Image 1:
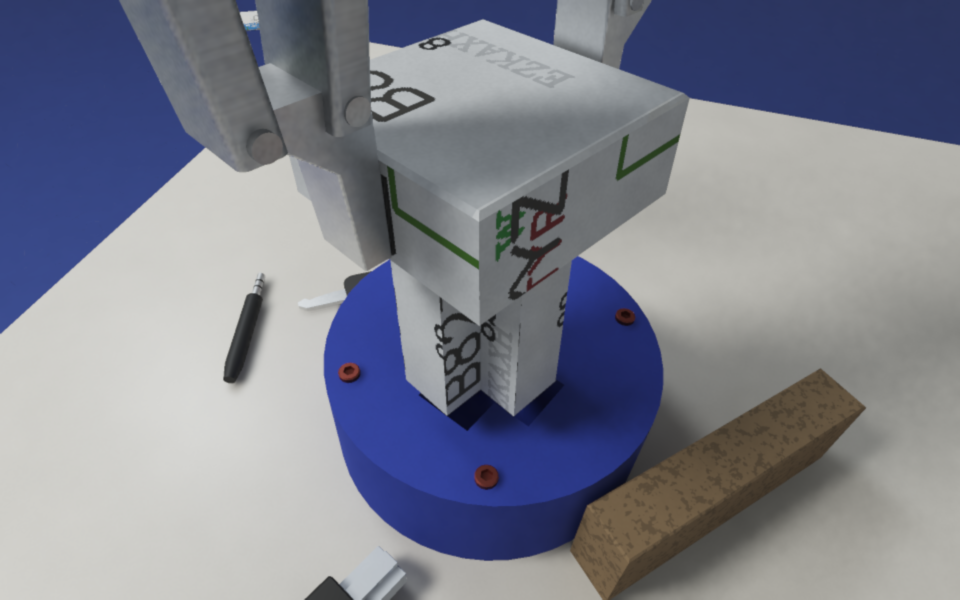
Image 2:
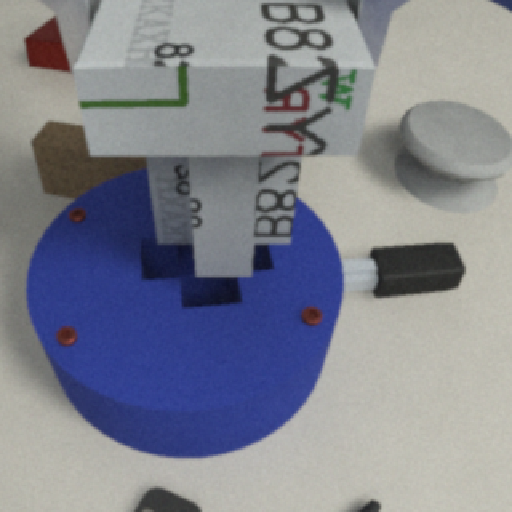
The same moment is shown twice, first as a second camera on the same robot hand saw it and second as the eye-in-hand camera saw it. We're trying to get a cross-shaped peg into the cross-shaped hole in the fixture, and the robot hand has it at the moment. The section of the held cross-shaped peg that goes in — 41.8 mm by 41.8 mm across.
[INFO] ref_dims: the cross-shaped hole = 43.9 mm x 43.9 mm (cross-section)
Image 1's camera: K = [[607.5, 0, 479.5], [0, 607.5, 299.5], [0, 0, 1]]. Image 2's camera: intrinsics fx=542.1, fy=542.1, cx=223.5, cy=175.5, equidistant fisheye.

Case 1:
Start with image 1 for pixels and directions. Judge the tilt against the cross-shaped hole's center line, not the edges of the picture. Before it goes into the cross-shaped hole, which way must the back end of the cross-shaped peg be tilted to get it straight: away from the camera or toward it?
The back end must be tilted 3° toward the camera.
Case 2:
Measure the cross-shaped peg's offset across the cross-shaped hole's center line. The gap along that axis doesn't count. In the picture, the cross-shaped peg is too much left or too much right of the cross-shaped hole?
Too much left
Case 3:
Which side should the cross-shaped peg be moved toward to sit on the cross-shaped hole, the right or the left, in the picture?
right
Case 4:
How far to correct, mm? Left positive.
-2.6 mm
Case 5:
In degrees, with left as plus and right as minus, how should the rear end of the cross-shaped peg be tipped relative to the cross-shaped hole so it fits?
-2°
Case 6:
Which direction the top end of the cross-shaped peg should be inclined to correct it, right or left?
It should be inclined to the right.
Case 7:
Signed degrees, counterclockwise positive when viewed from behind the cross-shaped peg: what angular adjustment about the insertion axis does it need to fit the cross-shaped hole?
+7
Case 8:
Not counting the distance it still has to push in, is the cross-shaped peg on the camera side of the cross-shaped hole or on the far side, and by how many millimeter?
On the camera side, 5.9 mm.
